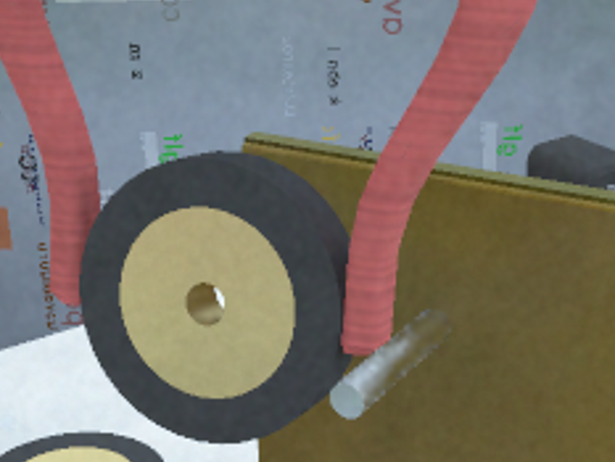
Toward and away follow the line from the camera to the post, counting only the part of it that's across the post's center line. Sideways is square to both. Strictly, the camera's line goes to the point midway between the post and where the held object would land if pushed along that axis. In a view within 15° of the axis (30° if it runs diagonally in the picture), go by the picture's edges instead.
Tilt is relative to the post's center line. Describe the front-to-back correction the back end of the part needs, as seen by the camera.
Leaning away from the camera
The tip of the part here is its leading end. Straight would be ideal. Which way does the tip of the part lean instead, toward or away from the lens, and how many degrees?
Away from the lens, 14°
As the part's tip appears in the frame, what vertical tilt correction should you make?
Tip tilted up
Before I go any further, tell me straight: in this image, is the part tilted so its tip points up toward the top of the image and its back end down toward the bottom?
No
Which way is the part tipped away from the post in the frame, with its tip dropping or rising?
dropping
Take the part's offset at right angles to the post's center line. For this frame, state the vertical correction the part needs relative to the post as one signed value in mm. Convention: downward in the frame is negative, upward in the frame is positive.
-29 mm
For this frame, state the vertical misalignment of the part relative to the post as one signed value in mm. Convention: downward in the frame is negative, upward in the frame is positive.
+29 mm
